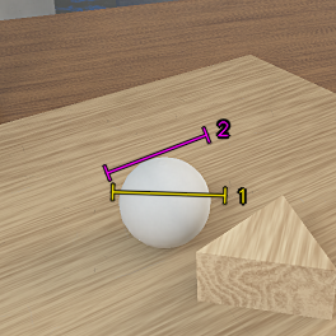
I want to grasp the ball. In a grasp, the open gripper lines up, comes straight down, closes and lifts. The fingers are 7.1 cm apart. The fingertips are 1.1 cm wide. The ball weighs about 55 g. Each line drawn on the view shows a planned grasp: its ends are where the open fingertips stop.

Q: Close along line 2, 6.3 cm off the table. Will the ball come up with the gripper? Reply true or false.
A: false
